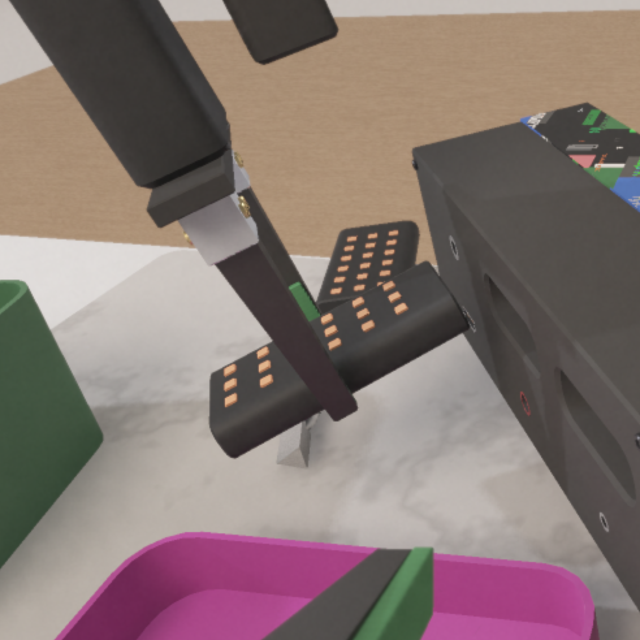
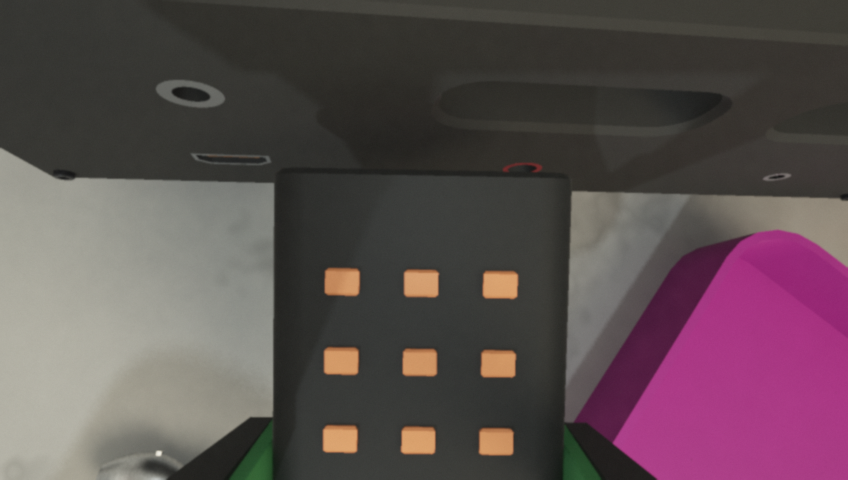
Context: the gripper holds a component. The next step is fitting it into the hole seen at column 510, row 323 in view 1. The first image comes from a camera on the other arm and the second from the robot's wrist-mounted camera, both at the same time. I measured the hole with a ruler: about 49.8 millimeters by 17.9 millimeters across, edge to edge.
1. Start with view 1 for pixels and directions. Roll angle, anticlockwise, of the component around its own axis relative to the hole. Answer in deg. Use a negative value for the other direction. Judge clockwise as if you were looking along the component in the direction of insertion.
7

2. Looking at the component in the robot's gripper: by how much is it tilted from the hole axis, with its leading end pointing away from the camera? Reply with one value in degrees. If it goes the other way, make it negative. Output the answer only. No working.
-7

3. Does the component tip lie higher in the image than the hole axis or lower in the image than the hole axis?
higher

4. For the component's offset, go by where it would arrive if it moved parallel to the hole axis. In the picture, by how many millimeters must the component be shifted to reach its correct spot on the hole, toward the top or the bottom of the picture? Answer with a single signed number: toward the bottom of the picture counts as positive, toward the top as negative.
+16.8 mm

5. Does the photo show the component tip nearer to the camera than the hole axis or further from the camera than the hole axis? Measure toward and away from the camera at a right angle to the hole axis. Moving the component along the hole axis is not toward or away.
further
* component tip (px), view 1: [448, 292]
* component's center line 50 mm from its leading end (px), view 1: [318, 362]
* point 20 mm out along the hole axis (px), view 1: [453, 342]
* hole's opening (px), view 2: [579, 112]
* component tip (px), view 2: [423, 172]
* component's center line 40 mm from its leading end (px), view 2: [418, 415]
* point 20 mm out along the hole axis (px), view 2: [586, 222]
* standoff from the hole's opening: 12.8 mm
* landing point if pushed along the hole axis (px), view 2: [422, 98]
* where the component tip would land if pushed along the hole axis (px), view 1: [482, 281]

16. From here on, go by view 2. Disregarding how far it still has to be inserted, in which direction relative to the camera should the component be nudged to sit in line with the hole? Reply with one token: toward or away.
away

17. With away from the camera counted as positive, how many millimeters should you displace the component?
10.4 mm
